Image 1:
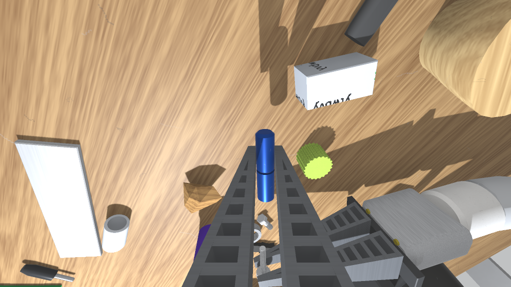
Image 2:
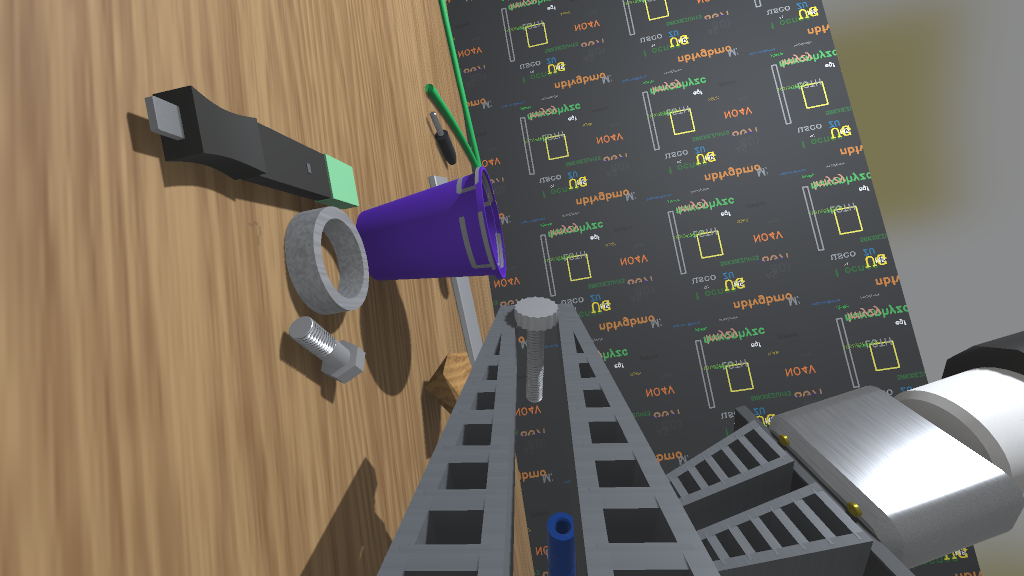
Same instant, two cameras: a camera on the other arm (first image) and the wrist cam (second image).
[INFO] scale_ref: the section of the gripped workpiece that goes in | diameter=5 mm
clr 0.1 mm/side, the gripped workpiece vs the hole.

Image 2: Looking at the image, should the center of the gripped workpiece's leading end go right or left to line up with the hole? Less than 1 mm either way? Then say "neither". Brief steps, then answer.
Tip at [534, 397], hole at [562, 525]
Gap along the axis ≈ 57.7 mm
Pushed straight in, it lands at [538, 522]
Its miss has a component of 23.3 px left
Scale that way ≈ 2.79 px/mm
Offset = 23.3 / 2.79 = 8.4 mm
Answer: Right
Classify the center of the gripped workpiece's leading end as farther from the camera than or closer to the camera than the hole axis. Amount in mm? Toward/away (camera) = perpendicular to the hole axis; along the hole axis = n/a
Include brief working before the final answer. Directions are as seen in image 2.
Image 2: tip at [534, 397], hole at [562, 525]
Image 1: tip at [262, 248], hole at [265, 196]
Let g be the gap along the axis, d the offset away from image 2's camera, and s the offset to the right in image 2
s ≈ -8.4 mm
In image 2 it looks 33.4 mm out along the axis: 0.57 g + 0.82 d + 0.03 s = 33.4
In image 1 it looks -3.2 mm across the axis (right is positive): -0.97 d + 0.25 s = -3.2
Solving: g = 57.4 mm, d = 1.1 mm
Answer: 1.1 mm farther
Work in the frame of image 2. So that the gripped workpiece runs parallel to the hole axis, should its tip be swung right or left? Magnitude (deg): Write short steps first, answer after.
Tip at [534, 397]
30 mm back along its center line: [536, 310]
If it were straight, that would be at [531, 311]
The difference has a component of 4.7 px right
At about 3.66 px/mm, that's 4.7 / 3.66 = 1.3 mm
Its rear end leans asin(1.3 / 30) = 2° that way, so its tip points left
Answer: 2 degrees right
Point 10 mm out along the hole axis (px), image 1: [266, 208]
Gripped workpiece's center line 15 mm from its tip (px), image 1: [263, 261]
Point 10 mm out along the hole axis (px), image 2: [562, 507]
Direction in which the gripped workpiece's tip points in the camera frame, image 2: [0.00, 0.91, 0.42]
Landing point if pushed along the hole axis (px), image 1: [260, 188]
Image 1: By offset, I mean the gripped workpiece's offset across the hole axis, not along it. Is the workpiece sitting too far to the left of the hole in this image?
Yes
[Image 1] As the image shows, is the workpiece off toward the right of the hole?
No
